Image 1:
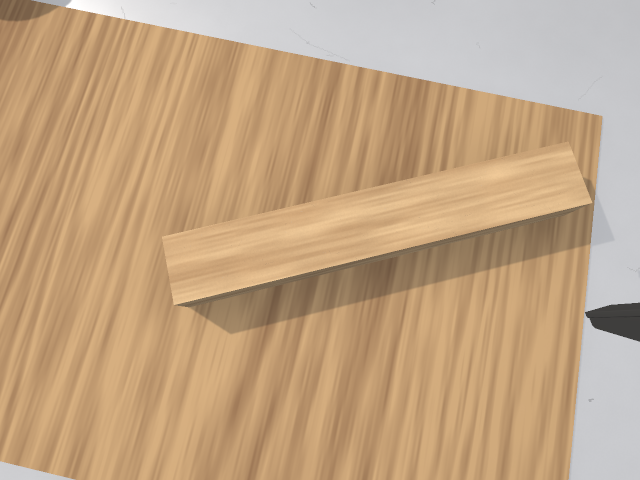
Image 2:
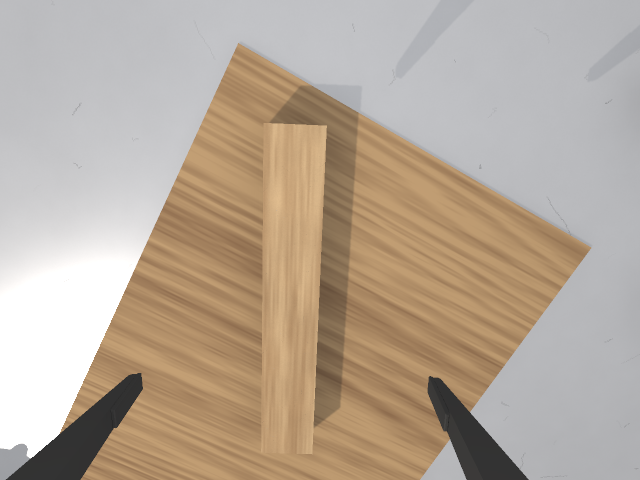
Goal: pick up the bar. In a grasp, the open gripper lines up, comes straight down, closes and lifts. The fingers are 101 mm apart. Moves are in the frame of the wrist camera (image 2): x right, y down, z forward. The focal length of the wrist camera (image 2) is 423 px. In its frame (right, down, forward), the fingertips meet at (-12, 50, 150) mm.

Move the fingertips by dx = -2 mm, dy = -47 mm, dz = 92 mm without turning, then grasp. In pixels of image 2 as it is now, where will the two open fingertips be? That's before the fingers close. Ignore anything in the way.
(207, 245) and (383, 247)

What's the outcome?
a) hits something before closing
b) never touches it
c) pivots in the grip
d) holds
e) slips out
b

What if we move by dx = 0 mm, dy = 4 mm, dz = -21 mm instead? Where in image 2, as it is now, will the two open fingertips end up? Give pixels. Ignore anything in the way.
(113, 416) and (445, 420)

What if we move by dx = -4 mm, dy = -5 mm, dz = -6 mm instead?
(124, 371) and (421, 374)
